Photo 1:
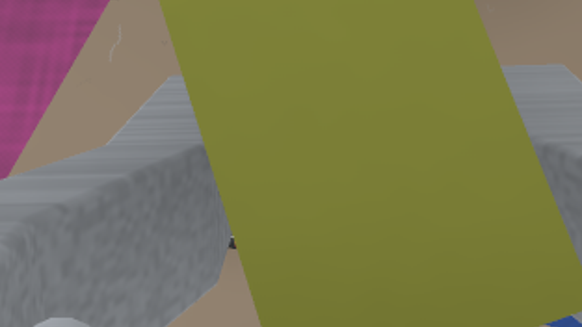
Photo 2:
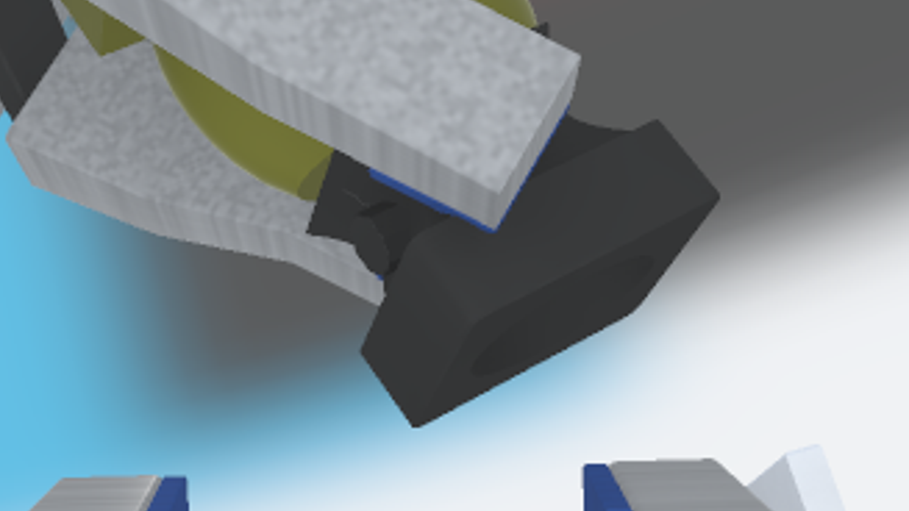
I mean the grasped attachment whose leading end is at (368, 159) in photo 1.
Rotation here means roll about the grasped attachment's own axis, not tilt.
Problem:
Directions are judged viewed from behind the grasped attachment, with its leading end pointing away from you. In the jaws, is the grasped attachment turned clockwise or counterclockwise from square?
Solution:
Counterclockwise
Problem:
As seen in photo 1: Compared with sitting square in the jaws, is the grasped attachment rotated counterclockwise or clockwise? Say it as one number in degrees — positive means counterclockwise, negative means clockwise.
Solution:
17.9
